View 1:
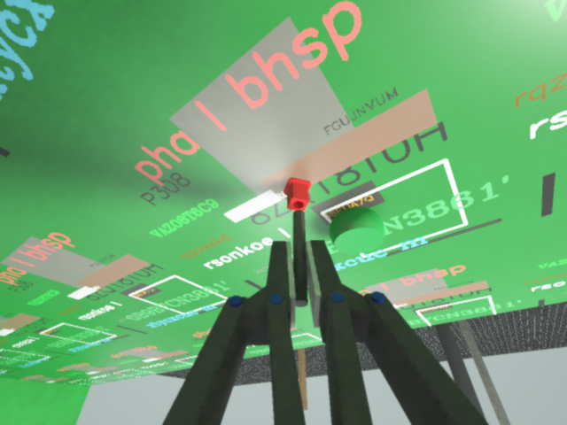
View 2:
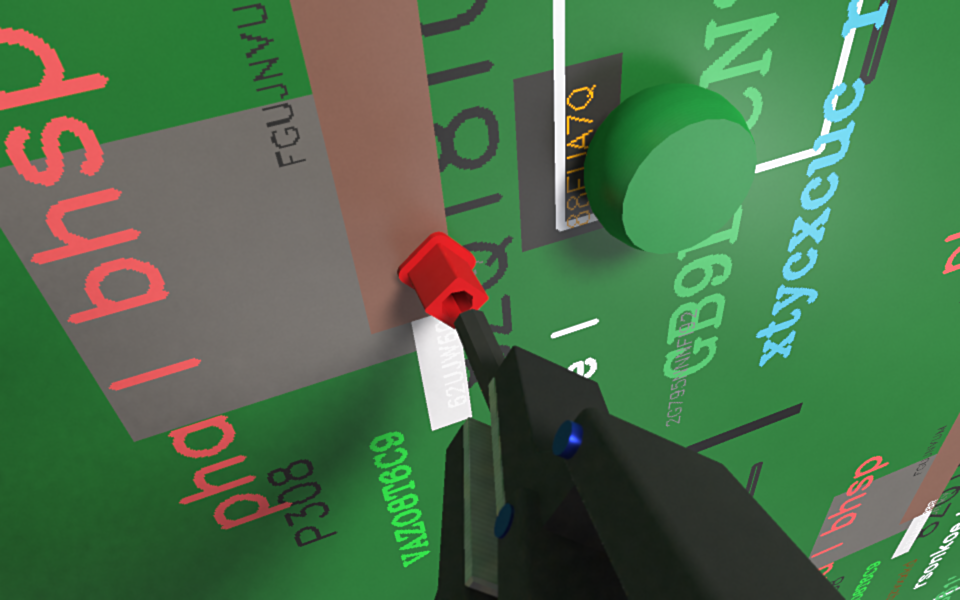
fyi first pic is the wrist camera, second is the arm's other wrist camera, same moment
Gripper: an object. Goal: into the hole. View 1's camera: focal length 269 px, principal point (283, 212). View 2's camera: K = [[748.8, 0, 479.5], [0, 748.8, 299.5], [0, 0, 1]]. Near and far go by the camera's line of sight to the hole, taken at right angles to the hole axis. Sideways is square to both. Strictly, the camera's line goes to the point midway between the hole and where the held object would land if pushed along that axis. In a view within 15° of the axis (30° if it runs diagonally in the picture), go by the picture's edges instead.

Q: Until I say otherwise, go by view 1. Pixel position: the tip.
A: (298, 213)
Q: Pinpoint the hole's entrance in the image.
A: (298, 205)
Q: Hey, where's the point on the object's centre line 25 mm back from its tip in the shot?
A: (299, 248)
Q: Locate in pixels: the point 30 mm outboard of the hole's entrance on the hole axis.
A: (300, 247)
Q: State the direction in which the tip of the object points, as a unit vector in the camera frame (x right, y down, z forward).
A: [0.03, -0.73, 0.68]
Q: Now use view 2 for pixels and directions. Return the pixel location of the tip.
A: (469, 321)
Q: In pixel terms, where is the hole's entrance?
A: (457, 304)
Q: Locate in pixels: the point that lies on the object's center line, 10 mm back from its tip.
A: (483, 353)
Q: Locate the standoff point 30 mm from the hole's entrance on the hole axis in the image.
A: (509, 399)
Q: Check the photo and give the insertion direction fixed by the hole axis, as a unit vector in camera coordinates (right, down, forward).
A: [-0.35, -0.60, 0.71]
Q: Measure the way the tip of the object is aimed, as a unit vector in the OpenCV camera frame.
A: [-0.29, -0.61, 0.73]
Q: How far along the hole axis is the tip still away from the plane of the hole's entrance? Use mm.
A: 6.3 mm
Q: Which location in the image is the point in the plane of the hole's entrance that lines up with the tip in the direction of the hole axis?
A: (460, 304)
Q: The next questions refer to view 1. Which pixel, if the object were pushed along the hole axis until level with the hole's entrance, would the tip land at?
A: (298, 205)
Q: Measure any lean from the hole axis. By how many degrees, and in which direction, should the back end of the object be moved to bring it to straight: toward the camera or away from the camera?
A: 4°, away from the camera
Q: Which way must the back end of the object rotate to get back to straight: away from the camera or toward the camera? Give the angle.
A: Away from the camera, 4°
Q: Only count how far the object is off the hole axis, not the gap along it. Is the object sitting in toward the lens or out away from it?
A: out
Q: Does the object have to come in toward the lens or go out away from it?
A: in
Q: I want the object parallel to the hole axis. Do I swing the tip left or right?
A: left
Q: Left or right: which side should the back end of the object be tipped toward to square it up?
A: Right
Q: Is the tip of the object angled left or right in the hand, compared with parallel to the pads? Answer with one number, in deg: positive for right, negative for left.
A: +3
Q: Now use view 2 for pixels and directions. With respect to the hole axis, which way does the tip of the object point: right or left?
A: right
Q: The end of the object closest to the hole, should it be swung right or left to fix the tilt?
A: It should be swung left.
